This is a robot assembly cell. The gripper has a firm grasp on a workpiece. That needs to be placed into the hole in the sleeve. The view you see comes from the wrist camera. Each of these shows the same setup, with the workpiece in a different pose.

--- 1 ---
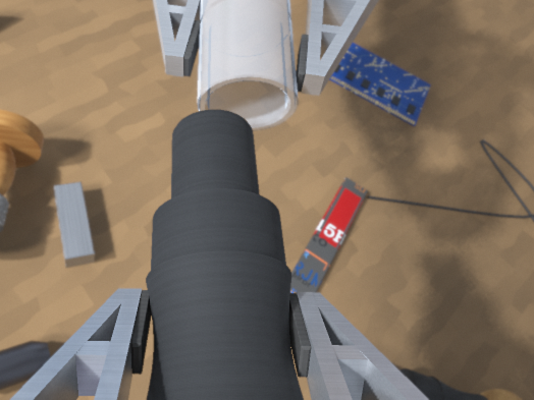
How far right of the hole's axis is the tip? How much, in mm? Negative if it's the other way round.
-9

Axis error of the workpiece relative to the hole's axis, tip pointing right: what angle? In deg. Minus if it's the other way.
-3

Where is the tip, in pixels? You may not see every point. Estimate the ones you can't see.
(212,134)

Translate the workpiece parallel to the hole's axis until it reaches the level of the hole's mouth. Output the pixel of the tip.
(212,107)

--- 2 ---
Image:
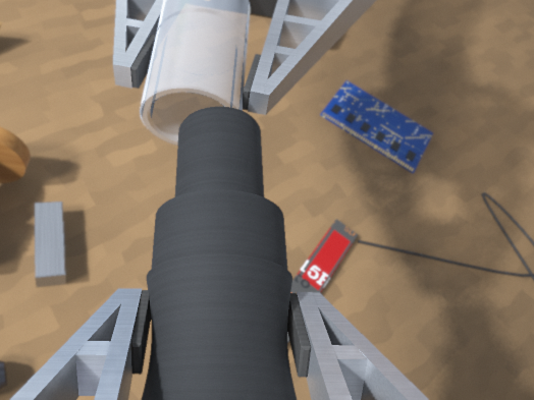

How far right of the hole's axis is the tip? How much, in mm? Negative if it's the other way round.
8

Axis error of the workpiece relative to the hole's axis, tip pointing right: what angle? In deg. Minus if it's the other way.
-5

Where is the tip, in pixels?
(219,130)

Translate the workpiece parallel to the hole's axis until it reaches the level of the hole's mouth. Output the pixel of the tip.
(220,121)

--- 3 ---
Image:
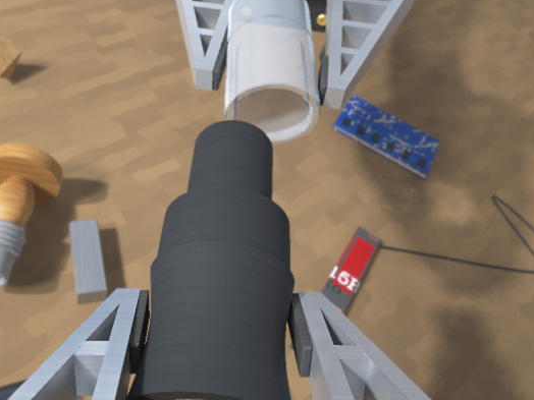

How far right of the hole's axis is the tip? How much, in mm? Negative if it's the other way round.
-11

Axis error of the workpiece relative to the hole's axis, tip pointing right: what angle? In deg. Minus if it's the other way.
3

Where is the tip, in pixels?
(233,147)

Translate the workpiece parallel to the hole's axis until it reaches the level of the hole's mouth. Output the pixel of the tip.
(234,115)

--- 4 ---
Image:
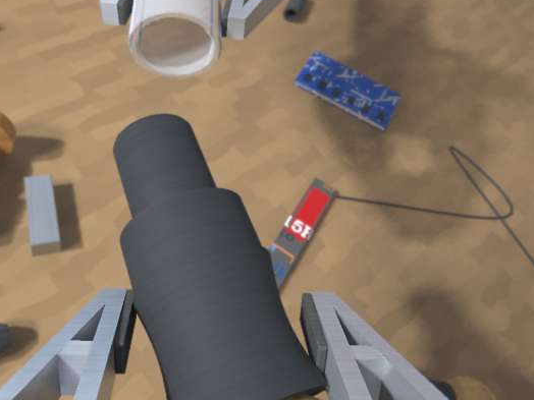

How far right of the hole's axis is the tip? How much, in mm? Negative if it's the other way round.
-4

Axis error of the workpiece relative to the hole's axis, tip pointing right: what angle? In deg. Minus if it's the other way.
-20

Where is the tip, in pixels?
(152,139)

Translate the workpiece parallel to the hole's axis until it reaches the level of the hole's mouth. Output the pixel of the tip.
(160,50)

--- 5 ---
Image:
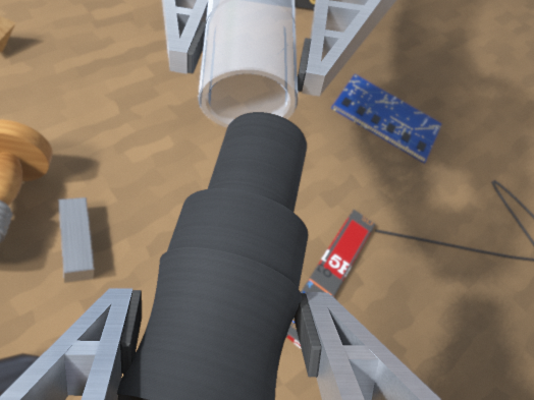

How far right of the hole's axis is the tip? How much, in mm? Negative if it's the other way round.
5

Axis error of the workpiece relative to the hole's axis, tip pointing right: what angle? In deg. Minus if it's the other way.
12

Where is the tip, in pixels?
(266,137)

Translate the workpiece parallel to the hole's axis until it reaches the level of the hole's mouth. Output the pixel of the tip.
(267,104)

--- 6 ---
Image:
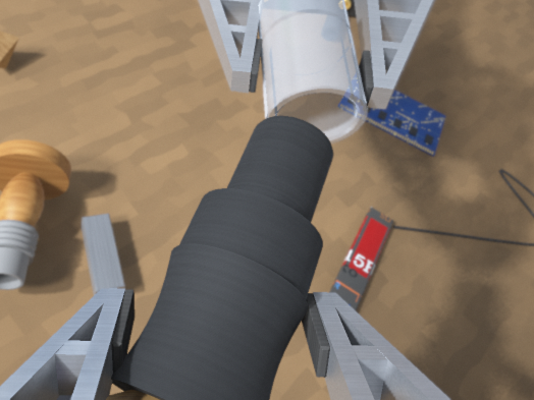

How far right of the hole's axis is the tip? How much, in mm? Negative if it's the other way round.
-6

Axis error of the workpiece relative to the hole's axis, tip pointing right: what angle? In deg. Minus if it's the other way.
22

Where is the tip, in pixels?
(293,142)

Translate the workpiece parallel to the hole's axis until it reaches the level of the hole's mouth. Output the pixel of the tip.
(290,116)

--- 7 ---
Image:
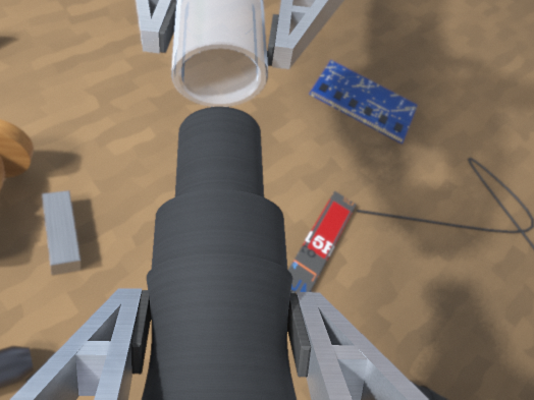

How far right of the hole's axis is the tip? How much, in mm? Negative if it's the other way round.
0

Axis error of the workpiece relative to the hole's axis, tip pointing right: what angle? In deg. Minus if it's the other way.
0

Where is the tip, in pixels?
(219,130)

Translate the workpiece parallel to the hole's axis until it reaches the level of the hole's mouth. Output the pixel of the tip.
(219,78)

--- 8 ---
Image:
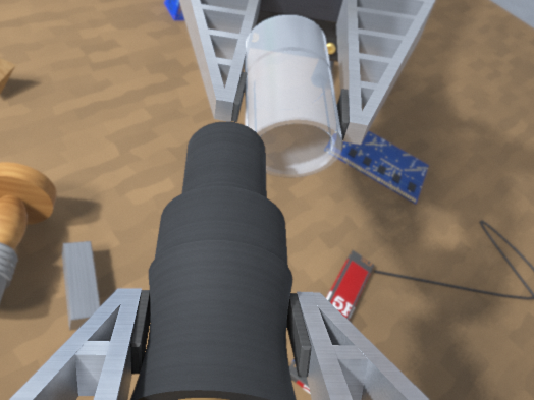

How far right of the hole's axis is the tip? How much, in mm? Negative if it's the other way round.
-18

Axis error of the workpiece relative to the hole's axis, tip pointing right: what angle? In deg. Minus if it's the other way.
1

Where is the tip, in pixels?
(226,148)

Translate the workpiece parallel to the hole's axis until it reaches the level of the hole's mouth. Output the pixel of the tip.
(226,141)
